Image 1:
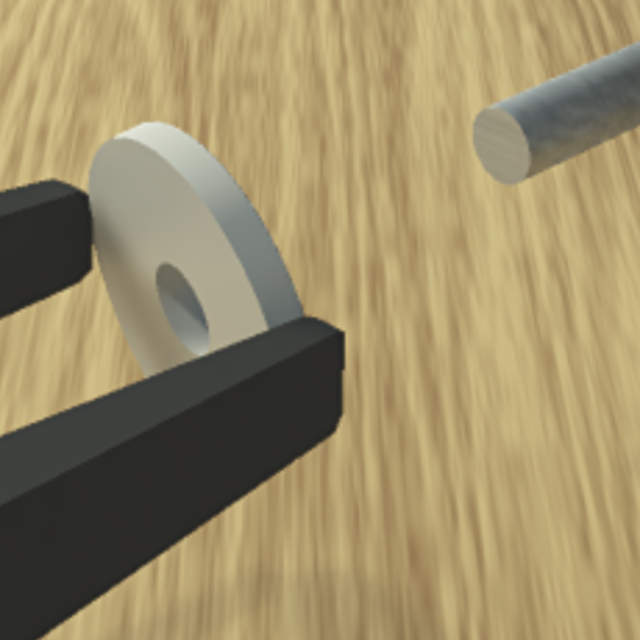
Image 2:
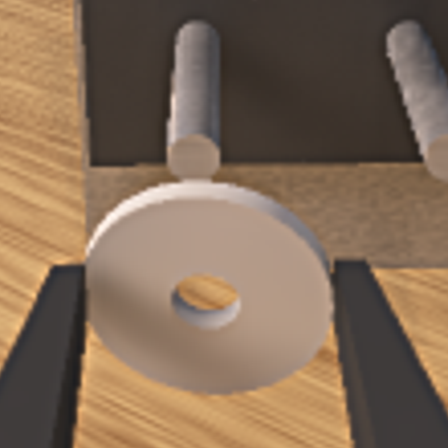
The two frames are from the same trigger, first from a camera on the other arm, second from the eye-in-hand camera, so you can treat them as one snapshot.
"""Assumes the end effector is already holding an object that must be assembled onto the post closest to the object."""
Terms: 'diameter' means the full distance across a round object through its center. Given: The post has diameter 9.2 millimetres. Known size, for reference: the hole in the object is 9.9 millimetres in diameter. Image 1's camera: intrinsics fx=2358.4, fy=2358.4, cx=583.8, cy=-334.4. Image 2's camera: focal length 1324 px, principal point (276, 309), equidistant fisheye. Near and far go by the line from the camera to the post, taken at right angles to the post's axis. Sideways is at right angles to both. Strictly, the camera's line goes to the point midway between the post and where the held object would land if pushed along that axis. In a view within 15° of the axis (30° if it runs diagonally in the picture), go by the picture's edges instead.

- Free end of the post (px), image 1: (500, 145)
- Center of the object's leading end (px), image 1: (217, 290)
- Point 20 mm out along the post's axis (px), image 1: (369, 205)
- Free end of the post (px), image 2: (193, 158)
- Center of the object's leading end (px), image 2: (208, 284)
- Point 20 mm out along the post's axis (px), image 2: (191, 212)
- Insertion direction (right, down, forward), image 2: [-0.04, -0.53, 0.85]
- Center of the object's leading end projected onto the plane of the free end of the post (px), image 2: (210, 157)
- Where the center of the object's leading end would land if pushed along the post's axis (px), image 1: (518, 152)
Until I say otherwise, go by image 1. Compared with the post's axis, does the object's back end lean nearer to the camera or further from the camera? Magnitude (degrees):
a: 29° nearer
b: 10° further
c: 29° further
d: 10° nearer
b
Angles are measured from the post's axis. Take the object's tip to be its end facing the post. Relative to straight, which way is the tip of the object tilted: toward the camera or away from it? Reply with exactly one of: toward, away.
toward
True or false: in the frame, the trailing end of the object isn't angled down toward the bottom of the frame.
False
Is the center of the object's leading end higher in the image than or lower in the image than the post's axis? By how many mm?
Lower, 1.5 mm
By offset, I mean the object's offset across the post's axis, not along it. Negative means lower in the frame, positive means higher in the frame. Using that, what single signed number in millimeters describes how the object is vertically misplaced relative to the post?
-1.5 mm
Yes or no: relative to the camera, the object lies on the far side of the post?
No
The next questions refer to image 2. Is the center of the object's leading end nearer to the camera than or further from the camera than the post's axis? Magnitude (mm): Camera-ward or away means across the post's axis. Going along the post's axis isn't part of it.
Nearer, 0.2 mm
